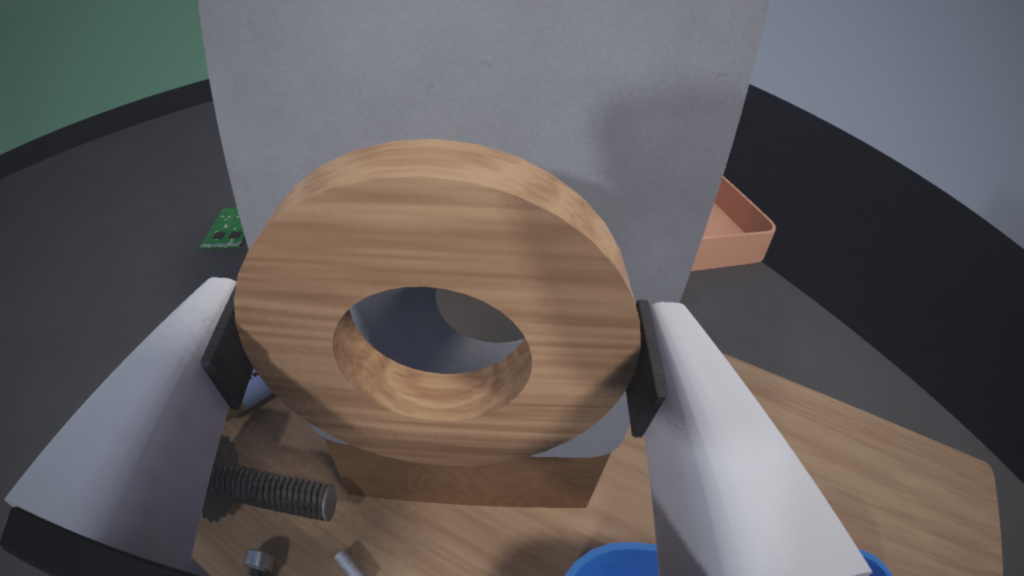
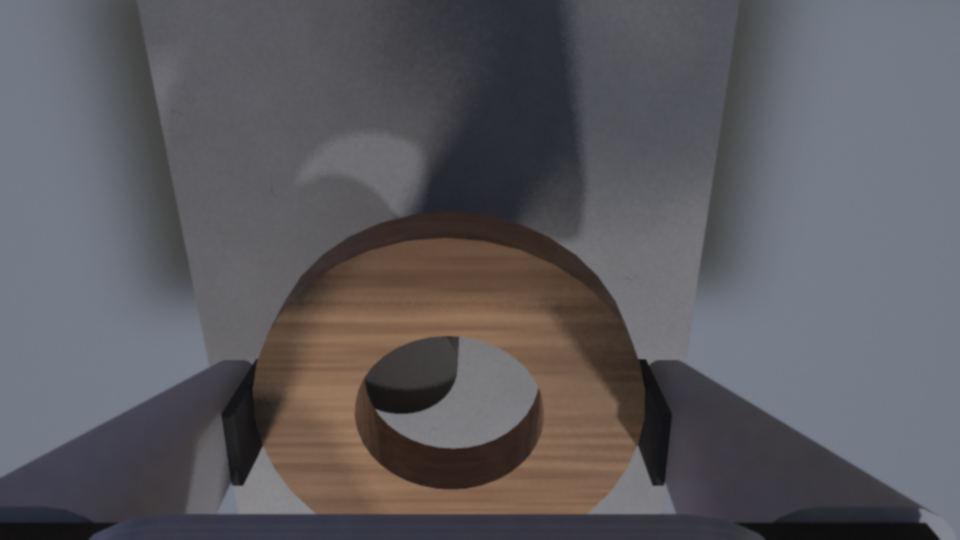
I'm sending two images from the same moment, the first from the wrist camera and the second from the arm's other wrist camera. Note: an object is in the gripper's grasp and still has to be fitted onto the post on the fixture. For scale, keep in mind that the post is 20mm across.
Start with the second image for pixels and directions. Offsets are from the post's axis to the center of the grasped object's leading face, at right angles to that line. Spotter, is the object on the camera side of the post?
Yes
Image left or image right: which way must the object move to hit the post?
Image left
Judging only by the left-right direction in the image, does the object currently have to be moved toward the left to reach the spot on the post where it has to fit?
Yes
